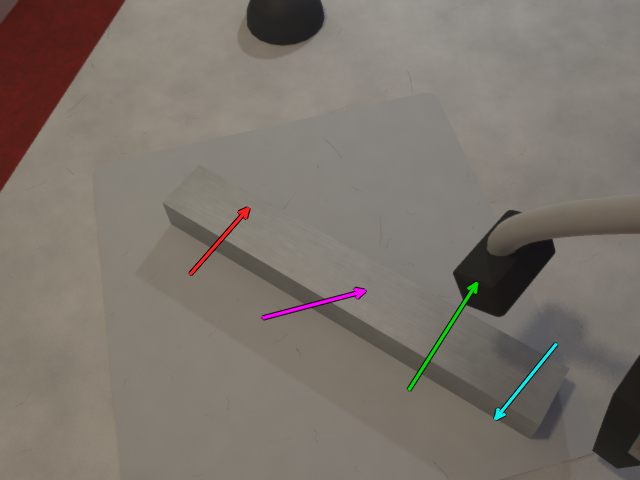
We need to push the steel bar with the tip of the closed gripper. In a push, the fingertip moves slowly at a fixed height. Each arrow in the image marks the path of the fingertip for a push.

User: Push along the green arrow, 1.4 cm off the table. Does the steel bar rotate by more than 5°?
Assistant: Yes.
